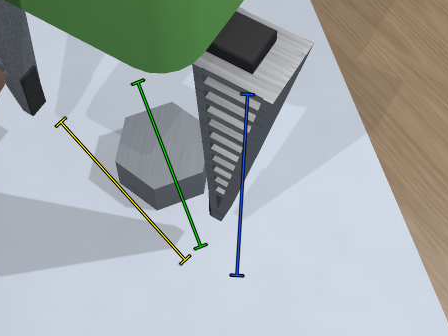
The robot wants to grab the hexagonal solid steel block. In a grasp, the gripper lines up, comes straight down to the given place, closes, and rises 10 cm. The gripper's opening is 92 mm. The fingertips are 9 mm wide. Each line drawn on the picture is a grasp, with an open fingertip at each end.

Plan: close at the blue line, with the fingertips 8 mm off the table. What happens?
The fingers miss it, and close on air.
